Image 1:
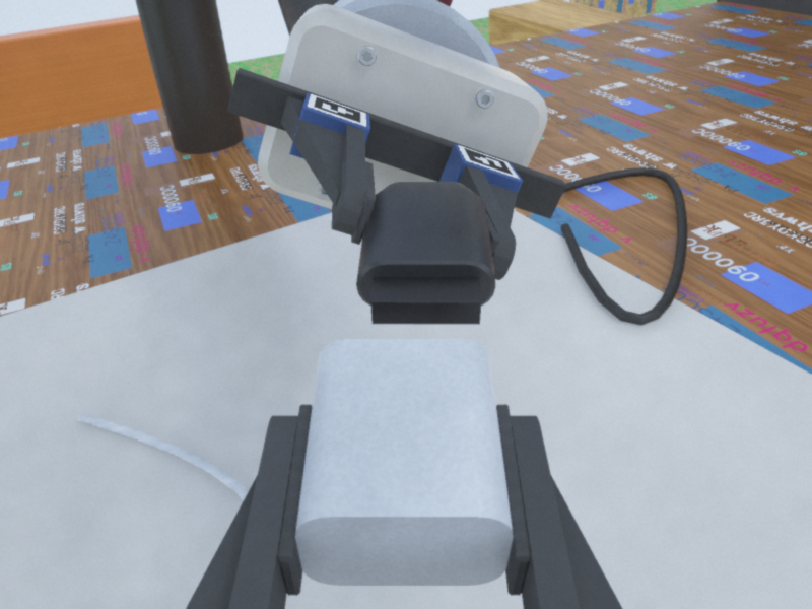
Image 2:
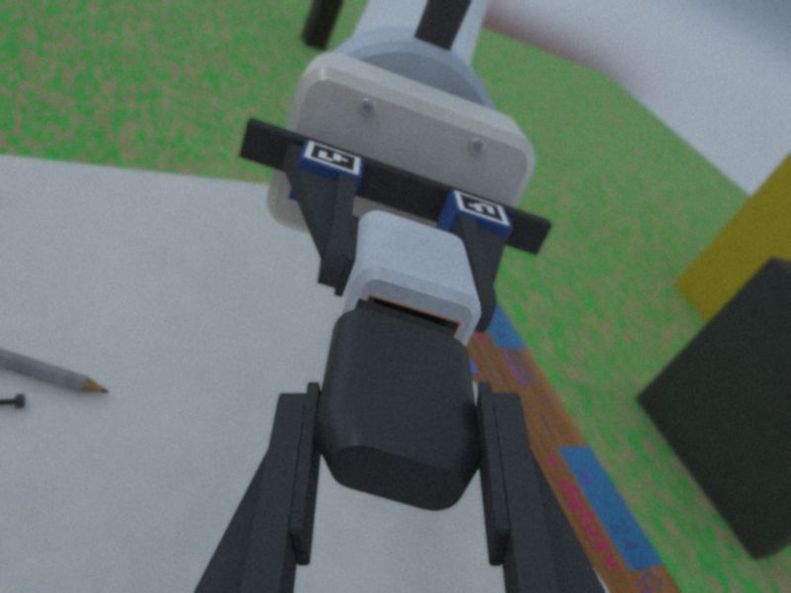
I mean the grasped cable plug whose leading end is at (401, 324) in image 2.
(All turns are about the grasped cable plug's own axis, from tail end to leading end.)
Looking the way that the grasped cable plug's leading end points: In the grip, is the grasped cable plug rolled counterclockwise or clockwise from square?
clockwise

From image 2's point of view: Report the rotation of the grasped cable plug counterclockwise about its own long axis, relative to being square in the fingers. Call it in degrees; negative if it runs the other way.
-21
